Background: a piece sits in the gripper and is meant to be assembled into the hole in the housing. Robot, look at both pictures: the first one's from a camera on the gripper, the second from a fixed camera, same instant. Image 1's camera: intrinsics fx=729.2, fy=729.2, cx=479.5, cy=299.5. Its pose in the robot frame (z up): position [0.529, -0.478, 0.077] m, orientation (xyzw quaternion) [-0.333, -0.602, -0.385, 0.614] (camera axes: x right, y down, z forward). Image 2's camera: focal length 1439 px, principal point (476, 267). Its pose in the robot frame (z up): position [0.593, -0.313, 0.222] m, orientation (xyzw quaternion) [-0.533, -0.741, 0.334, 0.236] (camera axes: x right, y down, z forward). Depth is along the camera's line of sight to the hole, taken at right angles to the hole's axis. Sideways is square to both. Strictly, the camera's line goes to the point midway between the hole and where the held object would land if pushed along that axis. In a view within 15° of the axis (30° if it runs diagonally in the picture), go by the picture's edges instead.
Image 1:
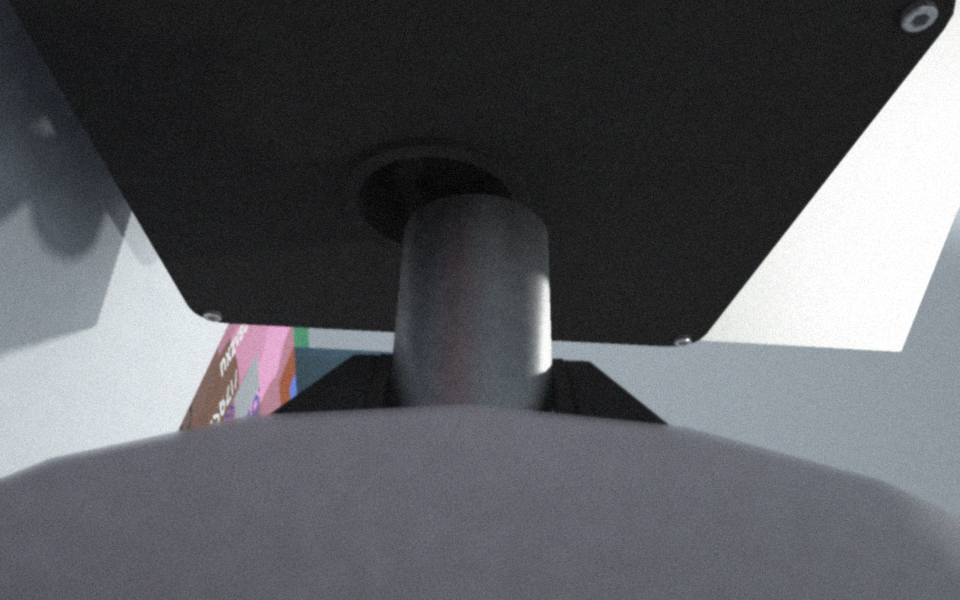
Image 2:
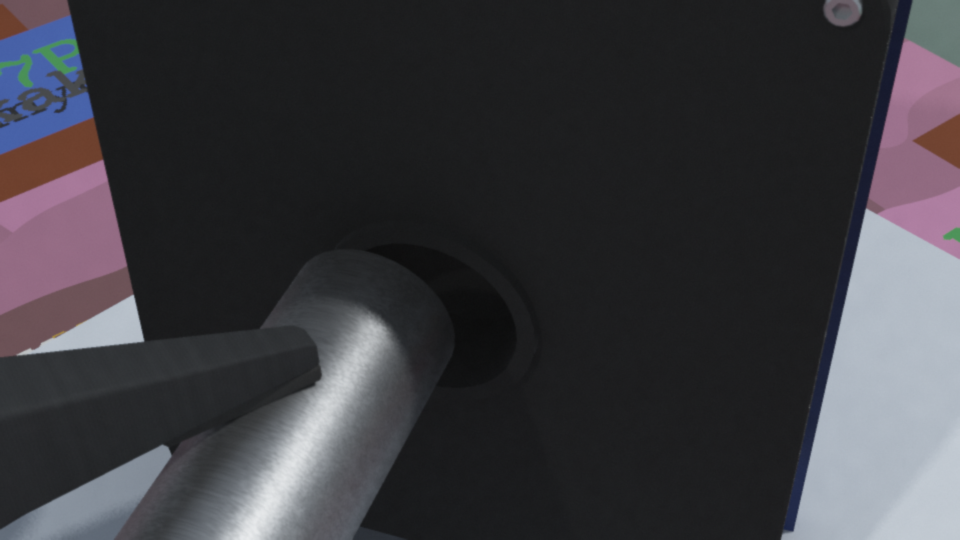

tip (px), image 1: (475, 239)
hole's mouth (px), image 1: (435, 207)
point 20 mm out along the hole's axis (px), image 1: (429, 305)
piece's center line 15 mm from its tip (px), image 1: (473, 315)
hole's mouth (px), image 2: (425, 318)
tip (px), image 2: (374, 317)
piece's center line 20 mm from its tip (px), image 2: (312, 416)
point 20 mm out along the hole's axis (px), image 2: (375, 413)
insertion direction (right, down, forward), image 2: [0.32, -0.63, 0.71]
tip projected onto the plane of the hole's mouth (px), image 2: (397, 276)
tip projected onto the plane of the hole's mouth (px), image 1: (477, 196)
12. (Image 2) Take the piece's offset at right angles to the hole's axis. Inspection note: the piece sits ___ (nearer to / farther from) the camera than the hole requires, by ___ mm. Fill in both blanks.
Nearer to, 5.1 mm
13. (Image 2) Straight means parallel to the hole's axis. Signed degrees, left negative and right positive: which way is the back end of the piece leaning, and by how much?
-2°
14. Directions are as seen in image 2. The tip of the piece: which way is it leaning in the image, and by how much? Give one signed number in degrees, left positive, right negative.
-2°
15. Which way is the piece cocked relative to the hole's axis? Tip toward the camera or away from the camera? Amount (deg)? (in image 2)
1° toward
